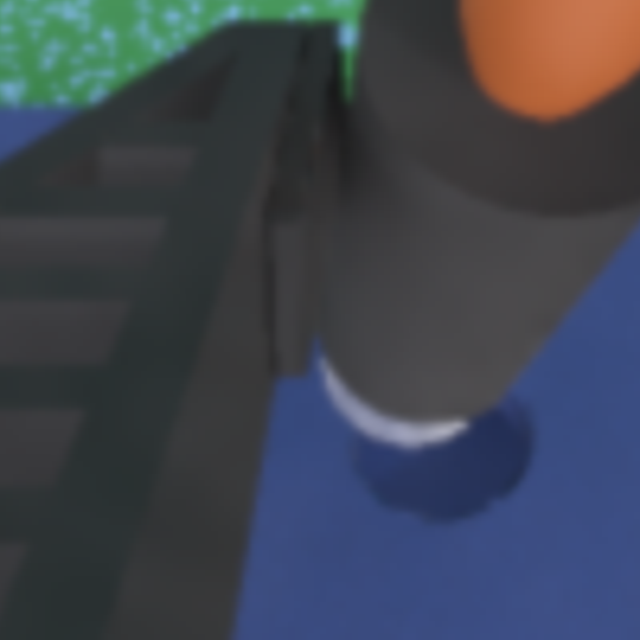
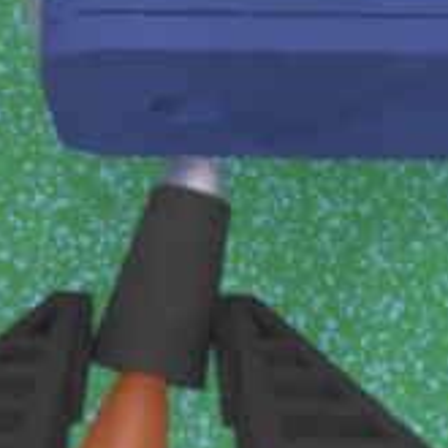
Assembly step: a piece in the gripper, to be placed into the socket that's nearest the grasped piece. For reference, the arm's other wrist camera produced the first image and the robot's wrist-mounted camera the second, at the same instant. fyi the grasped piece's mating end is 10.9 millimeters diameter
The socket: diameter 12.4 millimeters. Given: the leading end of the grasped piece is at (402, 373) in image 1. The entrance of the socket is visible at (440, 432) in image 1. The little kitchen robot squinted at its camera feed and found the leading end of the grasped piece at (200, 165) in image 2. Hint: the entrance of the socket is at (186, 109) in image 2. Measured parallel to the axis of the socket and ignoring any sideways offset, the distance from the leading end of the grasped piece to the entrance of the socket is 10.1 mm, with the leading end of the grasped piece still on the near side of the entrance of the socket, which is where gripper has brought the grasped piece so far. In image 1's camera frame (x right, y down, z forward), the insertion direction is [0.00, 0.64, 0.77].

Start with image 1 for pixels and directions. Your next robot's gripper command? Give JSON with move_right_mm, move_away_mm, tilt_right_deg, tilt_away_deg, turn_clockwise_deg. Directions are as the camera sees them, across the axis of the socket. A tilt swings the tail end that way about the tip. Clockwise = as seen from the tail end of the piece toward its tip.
{"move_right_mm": 2.4, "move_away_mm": 0.7, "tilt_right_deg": -14, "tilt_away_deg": 1, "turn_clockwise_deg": 0}
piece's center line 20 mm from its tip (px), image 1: (469, 217)
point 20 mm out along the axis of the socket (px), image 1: (433, 285)
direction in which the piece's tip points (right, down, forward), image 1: [-0.24, 0.62, 0.75]
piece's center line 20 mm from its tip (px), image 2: (170, 279)
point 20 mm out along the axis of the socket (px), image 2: (185, 224)
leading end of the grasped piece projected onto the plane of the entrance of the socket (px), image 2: (200, 107)
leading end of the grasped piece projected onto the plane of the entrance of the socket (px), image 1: (407, 443)
